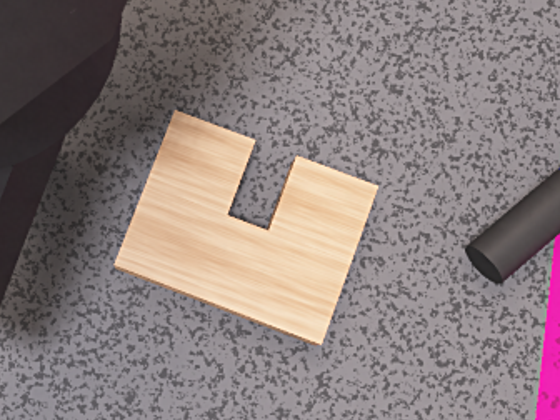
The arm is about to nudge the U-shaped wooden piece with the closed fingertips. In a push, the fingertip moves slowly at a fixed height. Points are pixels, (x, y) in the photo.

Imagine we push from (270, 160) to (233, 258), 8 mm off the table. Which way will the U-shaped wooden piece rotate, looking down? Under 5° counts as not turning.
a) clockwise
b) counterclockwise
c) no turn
c
